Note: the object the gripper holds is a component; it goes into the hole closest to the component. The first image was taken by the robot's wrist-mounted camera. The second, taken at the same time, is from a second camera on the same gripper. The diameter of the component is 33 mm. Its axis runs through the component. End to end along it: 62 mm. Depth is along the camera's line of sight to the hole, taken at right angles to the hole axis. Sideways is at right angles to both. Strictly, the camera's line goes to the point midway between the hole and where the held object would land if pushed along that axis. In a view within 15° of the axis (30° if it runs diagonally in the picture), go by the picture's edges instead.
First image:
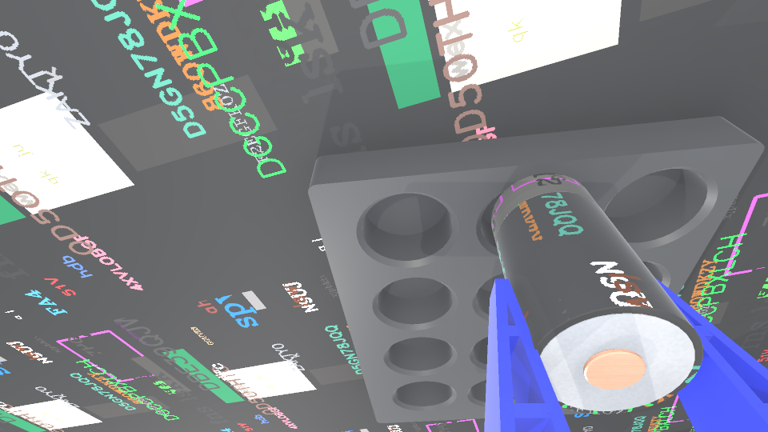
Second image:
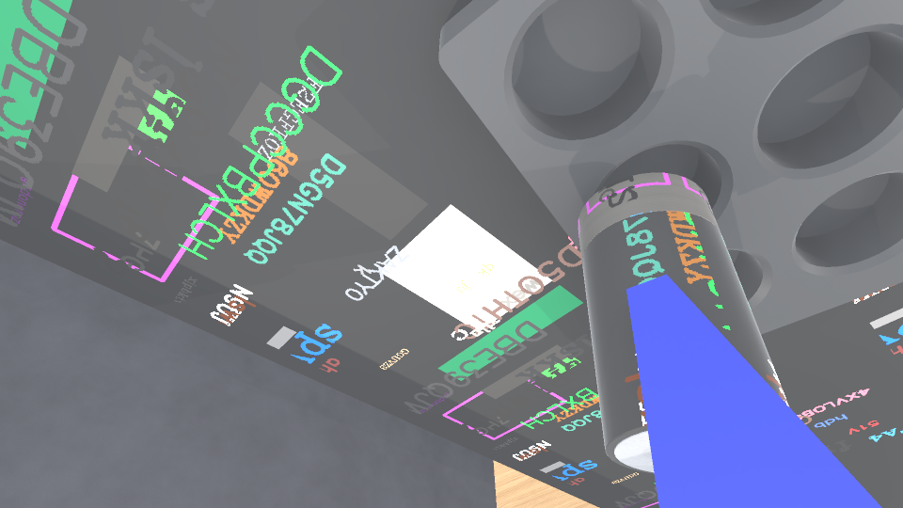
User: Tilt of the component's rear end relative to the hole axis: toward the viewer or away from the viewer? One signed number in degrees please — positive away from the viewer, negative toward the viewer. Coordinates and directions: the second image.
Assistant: 5

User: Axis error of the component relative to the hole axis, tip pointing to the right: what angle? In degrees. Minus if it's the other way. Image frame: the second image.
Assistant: 10

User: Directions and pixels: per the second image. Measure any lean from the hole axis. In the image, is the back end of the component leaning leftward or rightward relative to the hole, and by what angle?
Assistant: Leftward, 10°
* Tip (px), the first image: (540,216)
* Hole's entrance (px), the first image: (529,222)
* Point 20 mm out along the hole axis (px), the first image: (547,264)
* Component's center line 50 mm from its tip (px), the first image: (593,326)
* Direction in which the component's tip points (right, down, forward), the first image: [0.11, -0.50, 0.86]
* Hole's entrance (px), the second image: (659,203)
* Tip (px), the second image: (640,218)
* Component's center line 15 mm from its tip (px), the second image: (650,261)
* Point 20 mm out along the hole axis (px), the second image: (688,250)
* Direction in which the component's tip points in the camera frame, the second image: [0.09, -0.77, 0.64]
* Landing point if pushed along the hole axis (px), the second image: (635,210)
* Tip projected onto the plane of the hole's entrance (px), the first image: (536,209)

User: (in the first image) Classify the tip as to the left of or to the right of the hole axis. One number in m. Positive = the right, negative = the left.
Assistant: 0.0042
